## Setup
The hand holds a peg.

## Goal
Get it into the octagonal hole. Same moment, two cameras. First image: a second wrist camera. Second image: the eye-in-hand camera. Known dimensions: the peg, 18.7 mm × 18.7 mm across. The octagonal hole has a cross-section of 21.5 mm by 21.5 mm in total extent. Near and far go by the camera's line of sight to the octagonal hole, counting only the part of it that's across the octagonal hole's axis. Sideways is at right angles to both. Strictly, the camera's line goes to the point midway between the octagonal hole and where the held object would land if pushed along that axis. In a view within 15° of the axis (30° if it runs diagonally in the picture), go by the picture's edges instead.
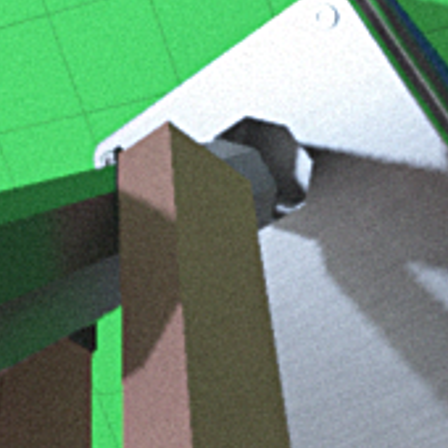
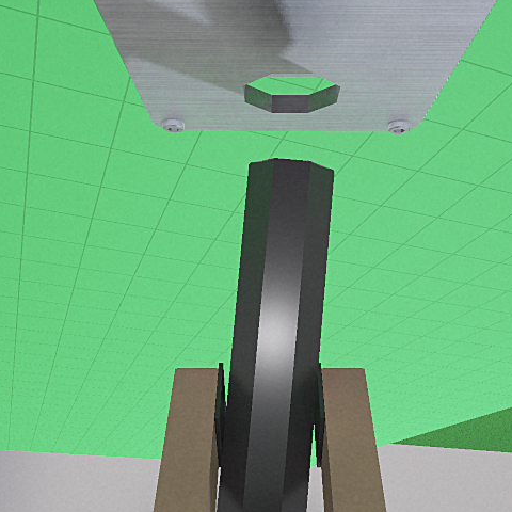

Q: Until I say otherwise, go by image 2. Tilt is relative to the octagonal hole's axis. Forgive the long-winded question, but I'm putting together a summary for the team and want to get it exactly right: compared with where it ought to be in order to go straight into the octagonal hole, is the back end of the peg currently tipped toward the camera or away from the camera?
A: Away

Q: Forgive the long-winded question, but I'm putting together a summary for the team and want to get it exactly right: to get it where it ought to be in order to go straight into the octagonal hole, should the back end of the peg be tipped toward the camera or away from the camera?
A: Toward

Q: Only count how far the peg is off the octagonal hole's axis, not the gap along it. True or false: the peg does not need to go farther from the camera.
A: False

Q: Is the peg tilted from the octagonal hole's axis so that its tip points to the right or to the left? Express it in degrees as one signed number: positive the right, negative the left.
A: 4.8
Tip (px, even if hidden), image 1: (227, 191)
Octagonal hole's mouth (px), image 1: (257, 170)
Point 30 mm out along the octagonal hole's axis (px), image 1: (199, 201)
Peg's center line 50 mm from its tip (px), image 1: (111, 236)
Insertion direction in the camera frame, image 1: [0.48, -0.08, 0.87]
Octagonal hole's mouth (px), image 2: (291, 94)
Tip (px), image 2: (291, 170)
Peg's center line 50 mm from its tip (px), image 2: (271, 395)
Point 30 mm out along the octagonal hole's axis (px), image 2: (291, 224)
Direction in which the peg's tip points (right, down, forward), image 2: [0.09, -0.99, 0.08]
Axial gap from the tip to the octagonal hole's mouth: 18.0 mm
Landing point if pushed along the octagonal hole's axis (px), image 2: (291, 93)
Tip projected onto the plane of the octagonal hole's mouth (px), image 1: (259, 173)

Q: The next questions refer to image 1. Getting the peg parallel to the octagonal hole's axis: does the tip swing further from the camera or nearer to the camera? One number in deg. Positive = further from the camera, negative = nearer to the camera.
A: -4.6
